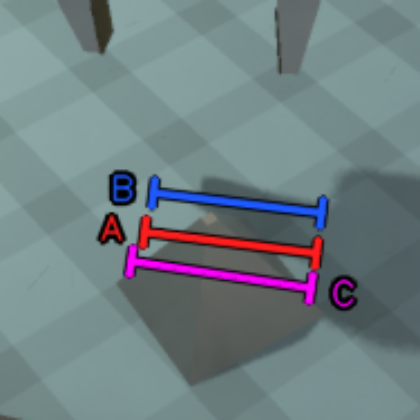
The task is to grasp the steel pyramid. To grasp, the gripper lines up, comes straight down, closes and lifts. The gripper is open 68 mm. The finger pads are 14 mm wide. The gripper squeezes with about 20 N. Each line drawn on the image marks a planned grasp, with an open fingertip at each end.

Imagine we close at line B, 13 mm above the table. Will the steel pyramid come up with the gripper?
No.
